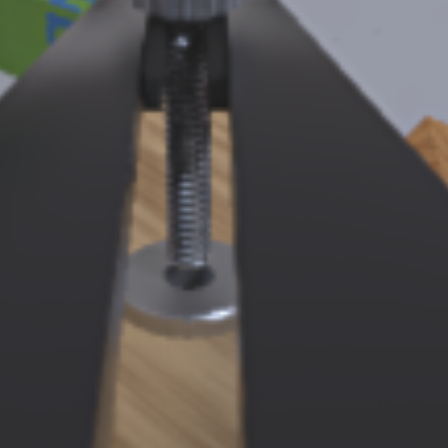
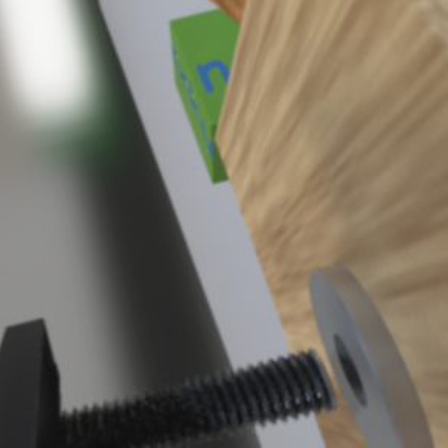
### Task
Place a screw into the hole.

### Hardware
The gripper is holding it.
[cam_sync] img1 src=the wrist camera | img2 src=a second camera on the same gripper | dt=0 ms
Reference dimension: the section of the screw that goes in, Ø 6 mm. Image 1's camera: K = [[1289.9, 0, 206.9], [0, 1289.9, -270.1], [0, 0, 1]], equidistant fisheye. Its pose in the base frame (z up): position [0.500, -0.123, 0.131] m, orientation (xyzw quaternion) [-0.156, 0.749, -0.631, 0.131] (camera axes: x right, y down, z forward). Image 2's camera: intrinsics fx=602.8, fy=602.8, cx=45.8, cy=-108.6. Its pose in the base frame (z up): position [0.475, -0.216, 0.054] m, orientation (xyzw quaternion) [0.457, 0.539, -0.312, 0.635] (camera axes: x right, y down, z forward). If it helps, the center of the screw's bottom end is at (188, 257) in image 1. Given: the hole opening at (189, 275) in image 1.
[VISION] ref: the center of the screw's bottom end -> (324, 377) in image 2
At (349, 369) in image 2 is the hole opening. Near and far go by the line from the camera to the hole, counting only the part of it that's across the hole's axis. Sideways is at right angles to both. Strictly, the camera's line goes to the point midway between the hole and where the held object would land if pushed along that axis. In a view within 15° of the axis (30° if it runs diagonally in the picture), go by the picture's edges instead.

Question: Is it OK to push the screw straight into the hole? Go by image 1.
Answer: Yes. It's lined up and straight, so push it straight in.
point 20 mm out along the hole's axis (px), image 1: (188, 145)
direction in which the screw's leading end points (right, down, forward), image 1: [0.00, 0.99, 0.17]
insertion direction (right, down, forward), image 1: [0.00, 0.99, 0.17]
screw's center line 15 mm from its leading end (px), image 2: (198, 409)
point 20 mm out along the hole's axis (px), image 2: (181, 411)
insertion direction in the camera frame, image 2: [0.97, -0.24, 0.00]
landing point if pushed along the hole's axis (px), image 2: (350, 371)
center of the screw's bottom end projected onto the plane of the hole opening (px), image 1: (188, 276)
